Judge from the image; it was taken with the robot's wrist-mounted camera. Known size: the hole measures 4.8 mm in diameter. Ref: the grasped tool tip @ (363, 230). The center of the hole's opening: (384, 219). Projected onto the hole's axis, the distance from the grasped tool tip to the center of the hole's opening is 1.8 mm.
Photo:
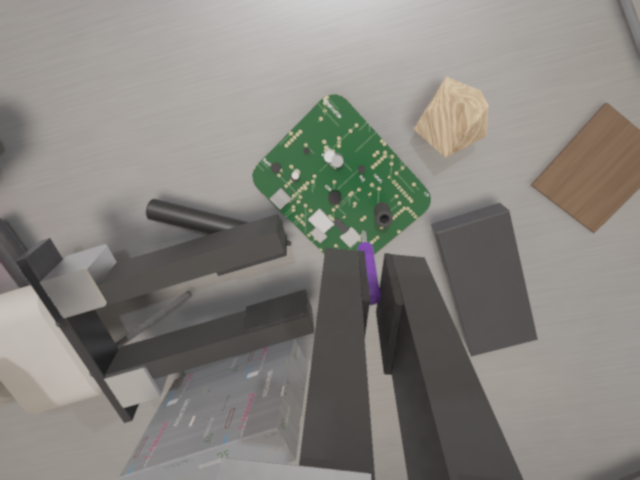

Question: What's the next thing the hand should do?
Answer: Move the grasped tool 11.1 mm to the right and 3.0 mm nearer to the camera. Then guide it straight in.
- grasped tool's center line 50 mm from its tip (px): (368, 274)
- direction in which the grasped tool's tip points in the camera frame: [0.06, -0.35, 0.94]
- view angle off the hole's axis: 18°
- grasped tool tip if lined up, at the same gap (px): (384, 220)
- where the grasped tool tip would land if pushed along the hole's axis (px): (363, 229)
